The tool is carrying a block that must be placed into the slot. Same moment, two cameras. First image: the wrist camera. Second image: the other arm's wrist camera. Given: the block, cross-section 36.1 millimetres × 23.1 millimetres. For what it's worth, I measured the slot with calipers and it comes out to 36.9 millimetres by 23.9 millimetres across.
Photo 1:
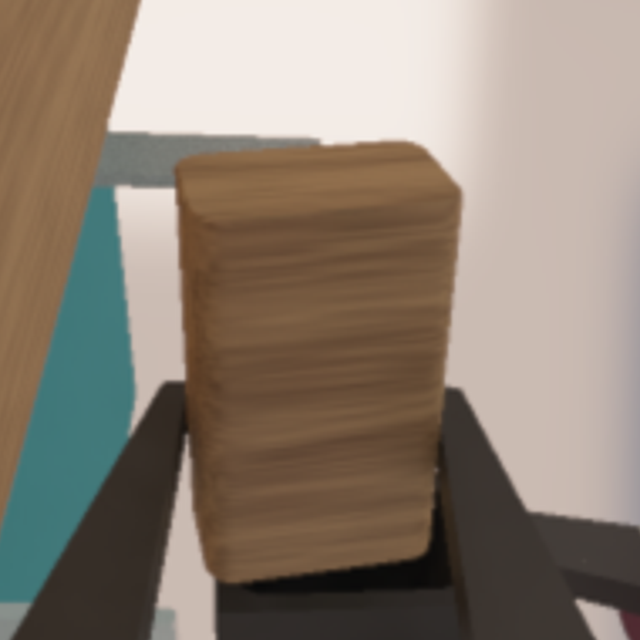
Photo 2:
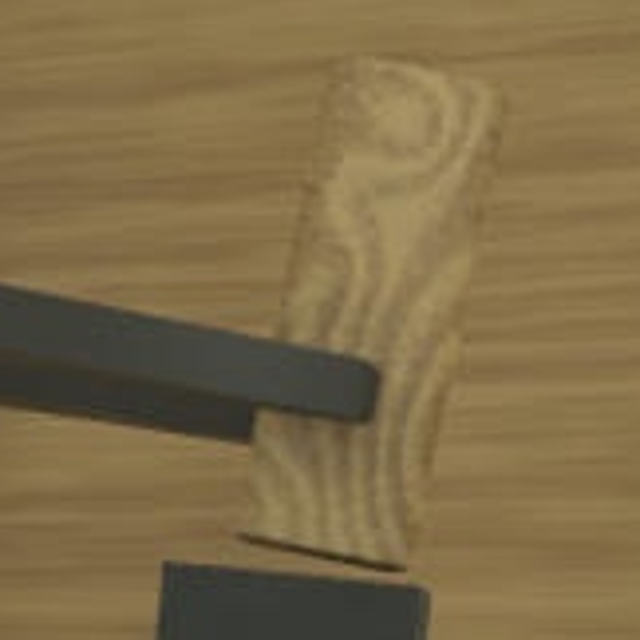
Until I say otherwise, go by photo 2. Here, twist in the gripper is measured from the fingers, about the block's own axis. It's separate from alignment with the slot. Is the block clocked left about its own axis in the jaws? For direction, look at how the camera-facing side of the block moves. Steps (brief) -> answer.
Across its tip, its midline runs from [240, 539] to [397, 572]
Square in the fingers, that would run from [243, 540] to [396, 571]
So it's rolled about 14° right
Final answer: No

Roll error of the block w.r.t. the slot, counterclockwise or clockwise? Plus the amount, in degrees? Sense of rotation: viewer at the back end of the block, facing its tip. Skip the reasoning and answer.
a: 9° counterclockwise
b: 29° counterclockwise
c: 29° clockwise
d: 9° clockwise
a

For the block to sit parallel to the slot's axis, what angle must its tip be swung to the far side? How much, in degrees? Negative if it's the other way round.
-1

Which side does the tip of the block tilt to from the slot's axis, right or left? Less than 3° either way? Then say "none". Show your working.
Tip at [318, 555]
50 mm back along its center line: [393, 195]
If it were straight, that would be at [355, 190]
The difference has a component of 38.6 px right
At about 7.29 px/mm, that's 38.6 / 7.29 = 5.3 mm
Its back end leans asin(5.3 / 50) = 6° that way, so its tip points left
Final answer: Left

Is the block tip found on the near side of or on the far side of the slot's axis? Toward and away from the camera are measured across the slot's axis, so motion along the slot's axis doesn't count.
Far side

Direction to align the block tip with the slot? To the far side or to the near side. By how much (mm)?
Near side, 6.3 mm
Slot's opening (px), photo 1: [345, 536]
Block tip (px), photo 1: [307, 524]
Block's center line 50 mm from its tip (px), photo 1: [313, 245]
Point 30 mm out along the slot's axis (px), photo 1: [354, 396]
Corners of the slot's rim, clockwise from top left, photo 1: [232, 488], [443, 482], [469, 588], [235, 596]
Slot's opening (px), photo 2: [312, 578]
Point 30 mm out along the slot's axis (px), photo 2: [335, 352]
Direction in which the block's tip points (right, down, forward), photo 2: [-0.20, 0.98, 0.05]
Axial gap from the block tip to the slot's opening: 3.3 mm
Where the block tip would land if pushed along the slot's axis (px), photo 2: [316, 579]
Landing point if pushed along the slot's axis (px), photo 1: [307, 538]

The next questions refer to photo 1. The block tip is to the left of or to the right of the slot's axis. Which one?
Left

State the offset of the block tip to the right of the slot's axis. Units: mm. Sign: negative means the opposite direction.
-6.2
